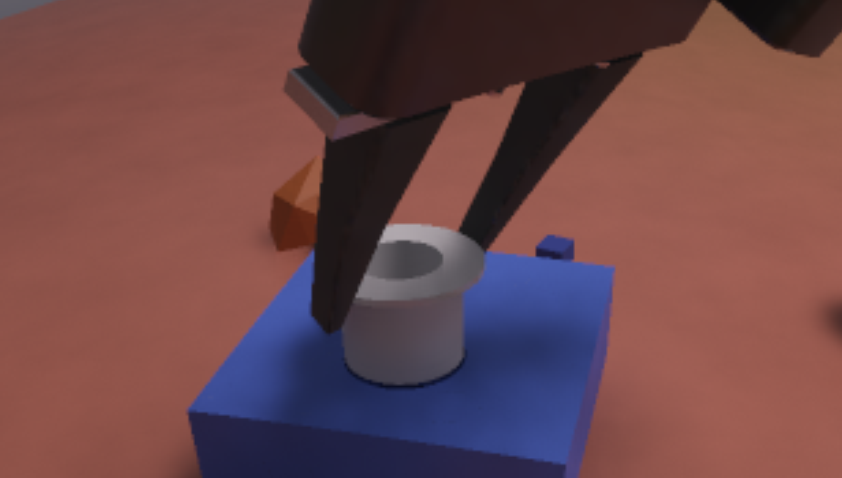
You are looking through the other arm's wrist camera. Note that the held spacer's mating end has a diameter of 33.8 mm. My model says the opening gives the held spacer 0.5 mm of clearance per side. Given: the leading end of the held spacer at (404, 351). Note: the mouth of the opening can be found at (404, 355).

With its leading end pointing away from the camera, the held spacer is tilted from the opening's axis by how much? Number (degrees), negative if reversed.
0

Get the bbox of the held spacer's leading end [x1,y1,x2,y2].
[344, 321, 463, 384]

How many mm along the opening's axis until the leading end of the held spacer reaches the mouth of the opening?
1.3 mm

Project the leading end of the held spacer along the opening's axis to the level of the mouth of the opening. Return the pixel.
(404, 355)
